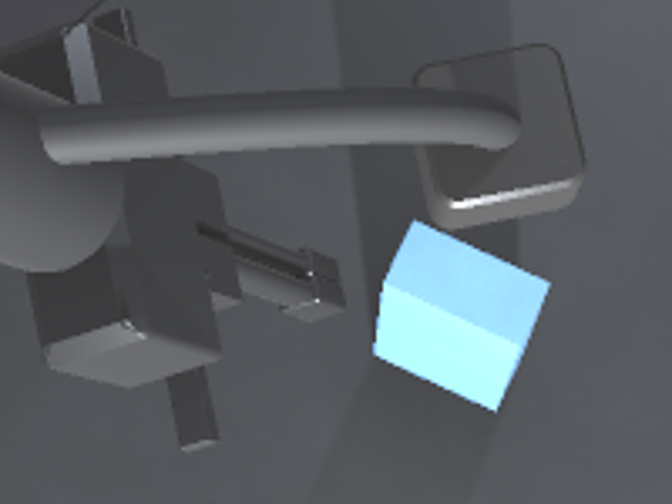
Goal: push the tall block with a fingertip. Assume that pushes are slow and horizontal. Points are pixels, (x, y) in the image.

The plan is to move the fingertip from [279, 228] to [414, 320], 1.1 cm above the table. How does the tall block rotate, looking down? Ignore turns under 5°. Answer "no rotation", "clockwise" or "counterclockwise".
no rotation
